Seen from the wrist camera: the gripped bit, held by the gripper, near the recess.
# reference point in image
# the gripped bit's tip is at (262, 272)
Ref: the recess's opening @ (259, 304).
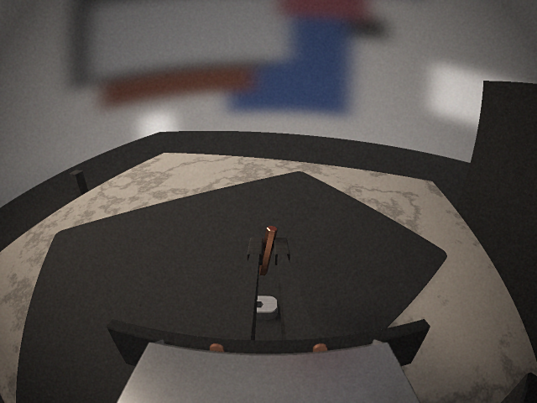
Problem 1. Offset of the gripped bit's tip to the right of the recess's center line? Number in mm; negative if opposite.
+4

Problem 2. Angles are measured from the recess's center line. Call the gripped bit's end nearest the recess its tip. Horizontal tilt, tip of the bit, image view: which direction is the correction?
Right

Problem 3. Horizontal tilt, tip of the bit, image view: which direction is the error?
Left

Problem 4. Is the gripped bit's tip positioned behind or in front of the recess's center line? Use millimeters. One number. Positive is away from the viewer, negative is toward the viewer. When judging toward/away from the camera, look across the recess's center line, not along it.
+2

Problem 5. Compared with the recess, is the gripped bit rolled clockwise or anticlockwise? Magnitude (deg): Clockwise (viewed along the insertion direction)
Hard to tell from this view: probably between 23° clockwise and 12° anticlockwise. A closer look or another angle would help.

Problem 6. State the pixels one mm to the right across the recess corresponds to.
1.0

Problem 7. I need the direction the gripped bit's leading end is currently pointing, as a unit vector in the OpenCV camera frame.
[-0.18, 0.89, 0.42]

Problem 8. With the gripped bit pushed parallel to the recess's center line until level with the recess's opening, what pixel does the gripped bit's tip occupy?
(262, 302)

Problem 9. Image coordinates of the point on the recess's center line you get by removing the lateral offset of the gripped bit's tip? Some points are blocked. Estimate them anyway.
(257, 274)

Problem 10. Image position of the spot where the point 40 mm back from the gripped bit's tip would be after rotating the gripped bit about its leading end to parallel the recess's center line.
(261, 237)
